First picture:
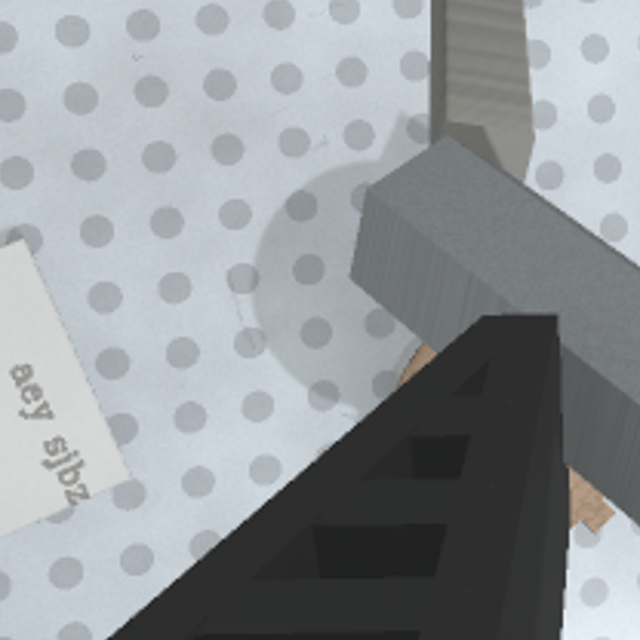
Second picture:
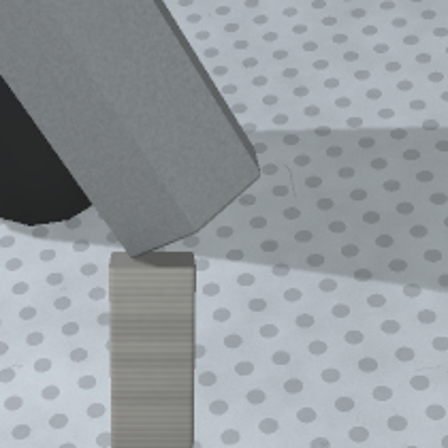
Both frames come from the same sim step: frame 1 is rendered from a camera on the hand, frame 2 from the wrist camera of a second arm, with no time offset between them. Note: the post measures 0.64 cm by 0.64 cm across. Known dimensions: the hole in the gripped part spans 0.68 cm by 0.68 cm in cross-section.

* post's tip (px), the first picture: (481, 165)
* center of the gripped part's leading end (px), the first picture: (426, 220)
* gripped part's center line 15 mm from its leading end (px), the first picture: (565, 329)
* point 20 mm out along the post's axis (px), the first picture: (487, 353)
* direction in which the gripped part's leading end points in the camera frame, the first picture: [-0.68, -0.42, 0.60]
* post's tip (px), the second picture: (152, 259)
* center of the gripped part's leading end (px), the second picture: (195, 205)
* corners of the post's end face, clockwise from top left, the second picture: (111, 251), (193, 251), (196, 267), (108, 267)
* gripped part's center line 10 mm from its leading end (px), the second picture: (120, 92)
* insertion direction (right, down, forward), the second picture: [0.00, 0.93, 0.38]
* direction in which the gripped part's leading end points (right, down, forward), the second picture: [0.56, 0.71, 0.43]
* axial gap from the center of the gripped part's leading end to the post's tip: 3.6 mm
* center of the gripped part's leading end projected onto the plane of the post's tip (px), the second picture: (194, 253)
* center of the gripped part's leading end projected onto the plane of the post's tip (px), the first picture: (426, 190)

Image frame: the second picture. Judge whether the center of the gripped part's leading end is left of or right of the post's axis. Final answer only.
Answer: right

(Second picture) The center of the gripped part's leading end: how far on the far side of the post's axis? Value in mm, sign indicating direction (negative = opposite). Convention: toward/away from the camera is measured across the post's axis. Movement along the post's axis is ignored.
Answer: 2.8

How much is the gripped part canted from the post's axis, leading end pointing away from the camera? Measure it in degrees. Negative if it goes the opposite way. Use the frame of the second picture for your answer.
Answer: 9.8

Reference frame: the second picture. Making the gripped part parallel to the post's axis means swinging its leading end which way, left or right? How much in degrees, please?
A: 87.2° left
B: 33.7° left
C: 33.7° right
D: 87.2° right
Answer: B

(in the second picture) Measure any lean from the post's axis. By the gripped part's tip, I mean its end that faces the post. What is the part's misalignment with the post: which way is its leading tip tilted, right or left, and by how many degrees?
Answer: Right, 33.7 degrees
